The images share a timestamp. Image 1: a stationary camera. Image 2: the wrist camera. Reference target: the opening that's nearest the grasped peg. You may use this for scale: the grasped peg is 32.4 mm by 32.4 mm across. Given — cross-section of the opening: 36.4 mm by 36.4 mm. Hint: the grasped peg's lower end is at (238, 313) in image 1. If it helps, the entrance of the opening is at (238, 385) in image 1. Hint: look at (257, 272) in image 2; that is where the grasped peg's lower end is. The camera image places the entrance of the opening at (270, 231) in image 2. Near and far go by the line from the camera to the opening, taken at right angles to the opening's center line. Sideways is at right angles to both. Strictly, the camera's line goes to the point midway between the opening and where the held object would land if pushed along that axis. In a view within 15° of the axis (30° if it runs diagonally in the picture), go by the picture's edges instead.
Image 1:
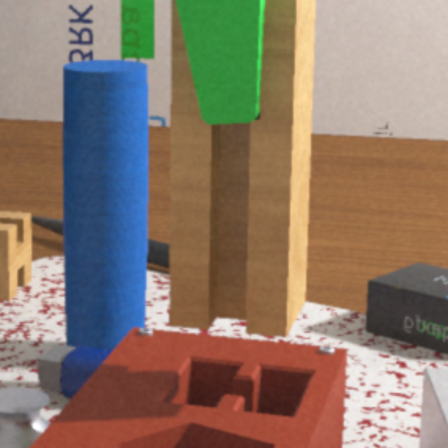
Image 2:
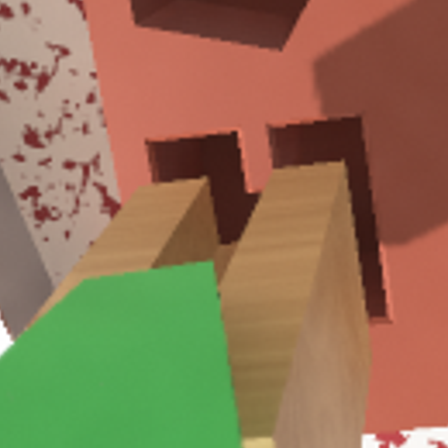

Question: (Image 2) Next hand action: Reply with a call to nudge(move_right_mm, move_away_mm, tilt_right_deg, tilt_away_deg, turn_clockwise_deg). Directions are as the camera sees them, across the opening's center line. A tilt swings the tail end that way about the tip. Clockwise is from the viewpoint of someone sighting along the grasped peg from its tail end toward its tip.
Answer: nudge(-0.4, 0.3, 0, 0, 0)

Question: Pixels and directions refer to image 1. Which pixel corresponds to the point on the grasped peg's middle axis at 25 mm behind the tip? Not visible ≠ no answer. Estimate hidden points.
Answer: (240, 228)

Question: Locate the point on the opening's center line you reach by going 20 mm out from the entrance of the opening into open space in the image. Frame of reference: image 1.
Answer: (240, 319)

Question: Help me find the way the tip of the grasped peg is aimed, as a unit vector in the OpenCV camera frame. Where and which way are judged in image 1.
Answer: [0.03, 0.96, 0.27]

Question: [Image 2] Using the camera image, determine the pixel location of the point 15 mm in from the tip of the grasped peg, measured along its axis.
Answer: (243, 306)

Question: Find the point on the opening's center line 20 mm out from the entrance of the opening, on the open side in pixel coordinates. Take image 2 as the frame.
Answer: (255, 269)

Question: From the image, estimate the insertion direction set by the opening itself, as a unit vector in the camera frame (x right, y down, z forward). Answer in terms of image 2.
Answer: [0.08, -0.33, 0.94]

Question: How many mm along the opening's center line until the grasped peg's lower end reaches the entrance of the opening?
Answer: 21.5 mm

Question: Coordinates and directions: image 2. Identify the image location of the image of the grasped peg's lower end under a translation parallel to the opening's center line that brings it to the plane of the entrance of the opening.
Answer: (273, 231)

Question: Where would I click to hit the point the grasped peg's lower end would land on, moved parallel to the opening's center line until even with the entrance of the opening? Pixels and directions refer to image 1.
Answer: (236, 384)

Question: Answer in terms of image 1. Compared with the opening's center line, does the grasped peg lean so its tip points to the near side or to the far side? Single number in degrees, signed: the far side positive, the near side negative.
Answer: 0
